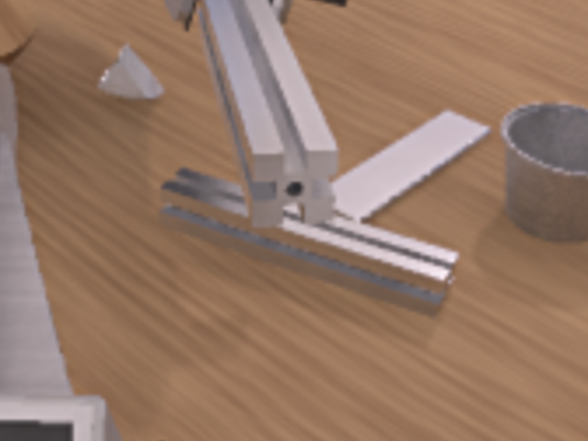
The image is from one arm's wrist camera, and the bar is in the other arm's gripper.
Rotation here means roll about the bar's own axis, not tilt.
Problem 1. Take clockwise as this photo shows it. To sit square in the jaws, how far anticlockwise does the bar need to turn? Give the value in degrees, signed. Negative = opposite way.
-16
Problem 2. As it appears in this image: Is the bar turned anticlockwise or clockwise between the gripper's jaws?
Anticlockwise
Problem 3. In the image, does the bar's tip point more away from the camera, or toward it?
Toward
